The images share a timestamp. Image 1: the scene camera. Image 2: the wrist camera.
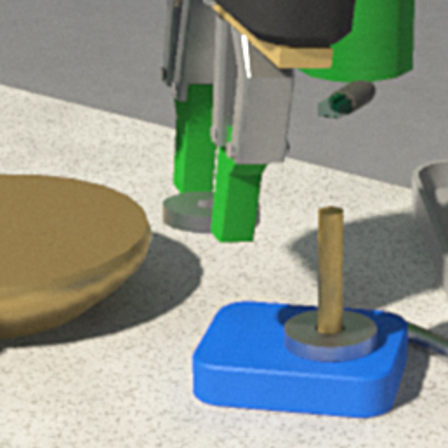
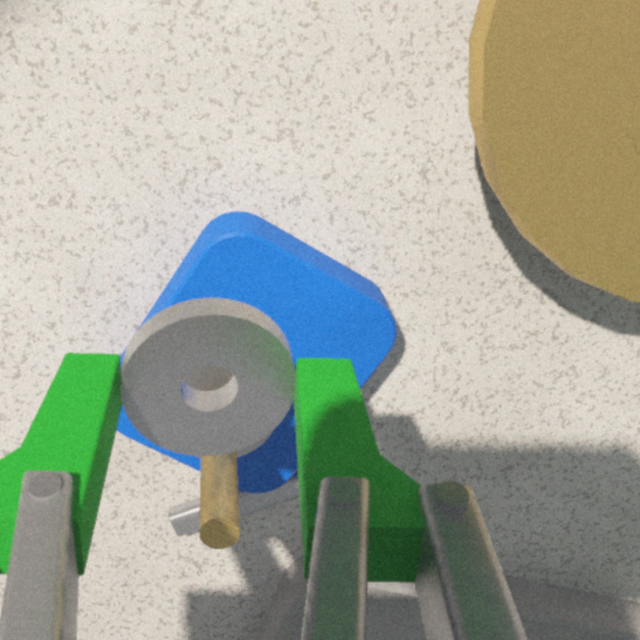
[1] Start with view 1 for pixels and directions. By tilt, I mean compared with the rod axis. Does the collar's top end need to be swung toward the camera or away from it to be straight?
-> The top end needs to be swung toward the camera.
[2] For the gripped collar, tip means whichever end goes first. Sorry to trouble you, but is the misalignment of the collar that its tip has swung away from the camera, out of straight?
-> No
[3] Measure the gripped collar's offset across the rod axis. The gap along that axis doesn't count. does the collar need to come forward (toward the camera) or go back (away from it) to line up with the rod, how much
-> back, 16.1 mm
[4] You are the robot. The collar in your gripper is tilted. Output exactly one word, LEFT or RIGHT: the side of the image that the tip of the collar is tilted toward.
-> LEFT
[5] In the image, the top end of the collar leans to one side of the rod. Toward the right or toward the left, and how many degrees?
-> Toward the right, 3°
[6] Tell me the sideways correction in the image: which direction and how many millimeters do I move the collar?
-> Right, 38.8 mm
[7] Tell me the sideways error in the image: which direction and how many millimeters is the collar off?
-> Left, 38.8 mm
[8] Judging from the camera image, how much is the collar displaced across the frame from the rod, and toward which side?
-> 38.8 mm toward the left
